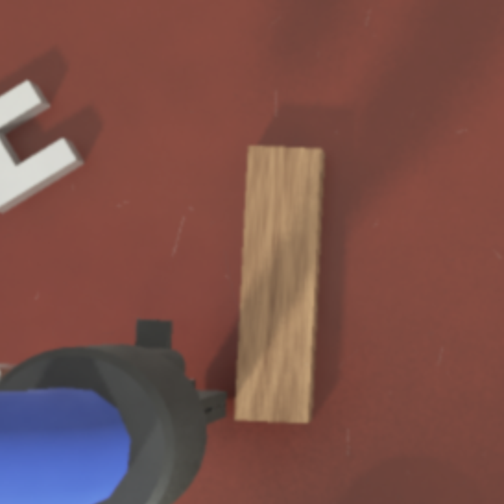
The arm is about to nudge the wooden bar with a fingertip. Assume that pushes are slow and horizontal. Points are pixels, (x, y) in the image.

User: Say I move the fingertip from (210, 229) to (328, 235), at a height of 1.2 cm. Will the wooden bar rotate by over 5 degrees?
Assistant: Yes
